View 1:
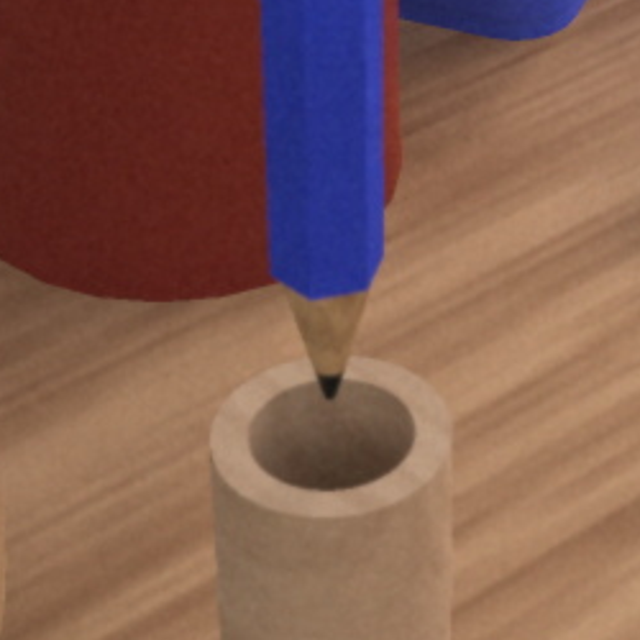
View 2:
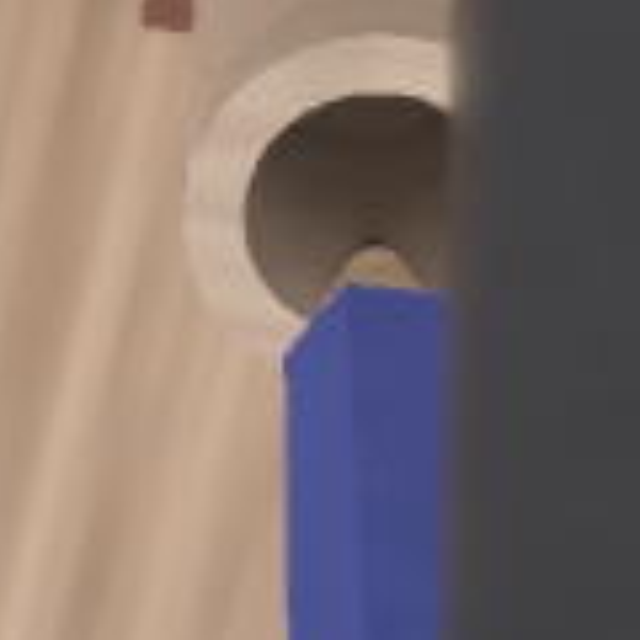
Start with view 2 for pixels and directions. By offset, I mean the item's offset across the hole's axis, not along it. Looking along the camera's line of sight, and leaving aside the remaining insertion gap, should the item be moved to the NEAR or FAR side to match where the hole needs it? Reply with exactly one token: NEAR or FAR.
FAR
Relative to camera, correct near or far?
Far
